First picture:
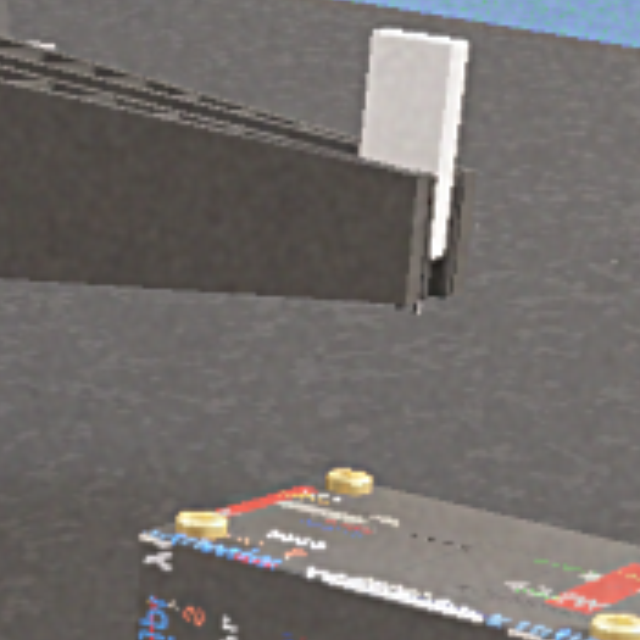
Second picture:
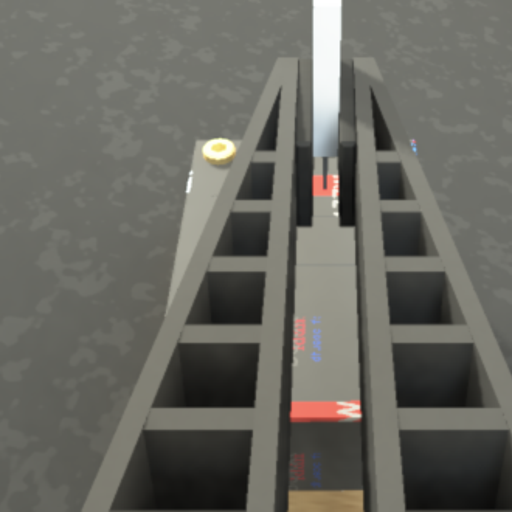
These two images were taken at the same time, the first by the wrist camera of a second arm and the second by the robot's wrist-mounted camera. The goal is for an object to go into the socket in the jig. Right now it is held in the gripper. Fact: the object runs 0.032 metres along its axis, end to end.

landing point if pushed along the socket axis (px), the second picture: (325, 308)
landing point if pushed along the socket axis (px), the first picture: (368, 540)
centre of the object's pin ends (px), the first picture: (390, 306)
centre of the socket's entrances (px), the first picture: (438, 541)
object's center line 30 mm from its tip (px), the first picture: (418, 54)
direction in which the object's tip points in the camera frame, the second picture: [-0.01, 0.84, 0.55]
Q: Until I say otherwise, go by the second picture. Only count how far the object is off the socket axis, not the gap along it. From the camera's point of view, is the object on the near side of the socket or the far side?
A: The near side.
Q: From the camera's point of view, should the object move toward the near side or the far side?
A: Toward the far side.
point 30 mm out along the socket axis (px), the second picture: (280, 147)
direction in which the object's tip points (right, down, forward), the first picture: [-0.10, 0.91, 0.40]
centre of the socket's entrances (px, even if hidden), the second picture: (285, 281)
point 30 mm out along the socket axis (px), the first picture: (462, 310)
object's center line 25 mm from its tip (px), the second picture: (326, 30)
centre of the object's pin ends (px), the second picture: (324, 172)
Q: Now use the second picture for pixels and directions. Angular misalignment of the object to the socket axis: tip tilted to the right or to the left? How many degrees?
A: left, 0.6 degrees
